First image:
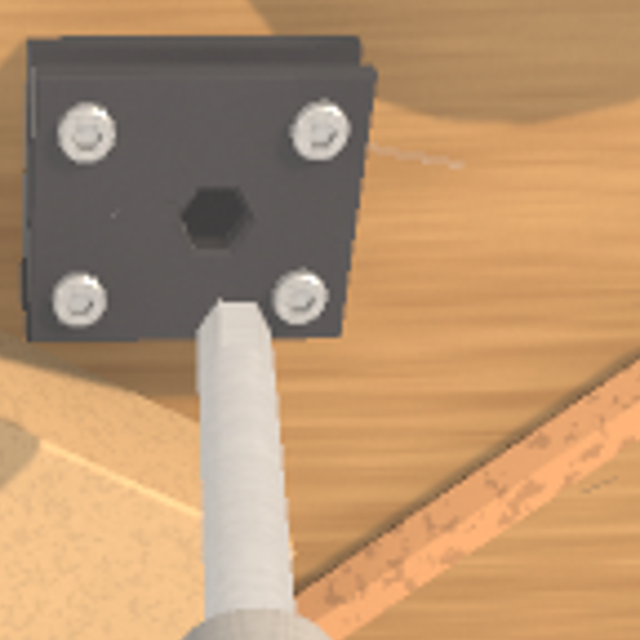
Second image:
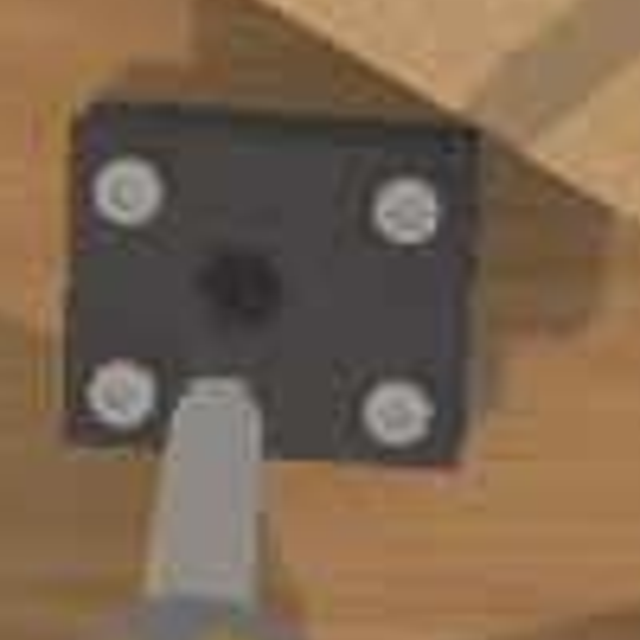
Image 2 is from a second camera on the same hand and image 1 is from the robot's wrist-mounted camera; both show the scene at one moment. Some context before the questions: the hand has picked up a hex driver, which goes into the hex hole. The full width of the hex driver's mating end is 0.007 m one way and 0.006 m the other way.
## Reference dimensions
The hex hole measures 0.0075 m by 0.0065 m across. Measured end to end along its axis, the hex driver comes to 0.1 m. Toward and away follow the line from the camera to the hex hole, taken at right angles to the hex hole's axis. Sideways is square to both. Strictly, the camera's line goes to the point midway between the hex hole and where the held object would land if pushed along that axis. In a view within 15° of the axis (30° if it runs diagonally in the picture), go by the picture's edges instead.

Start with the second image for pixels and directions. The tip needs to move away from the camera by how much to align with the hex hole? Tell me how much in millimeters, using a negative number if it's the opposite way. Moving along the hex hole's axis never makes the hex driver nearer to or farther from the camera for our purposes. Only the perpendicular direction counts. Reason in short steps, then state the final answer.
The second image: tip at [217, 413], hex hole at [242, 289]
The first image: tip at [233, 329], hex hole at [214, 221]
Let g be the gap along the axis, d the offset away from the second image's camera, and s the offset to the right in the second image
s ≈ 3.1 mm
In the second image it looks 9.3 mm out along the axis: 0.29 g + 0.96 d - 0.02 s = 9.3
In the first image it looks 9.9 mm out along the axis: 0.43 g - 0.61 d - 0.66 s = 9.9
Solving: g = 29.1 mm, d = 1.0 mm
So: -1.0
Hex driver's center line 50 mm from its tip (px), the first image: [250, 628]
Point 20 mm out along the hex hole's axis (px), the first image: [241, 306]
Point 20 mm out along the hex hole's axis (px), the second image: [207, 351]
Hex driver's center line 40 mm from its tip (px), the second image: [198, 596]
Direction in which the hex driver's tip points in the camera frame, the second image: [-0.11, -0.24, 0.96]
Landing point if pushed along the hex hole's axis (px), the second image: [268, 316]
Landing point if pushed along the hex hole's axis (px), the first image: [194, 201]
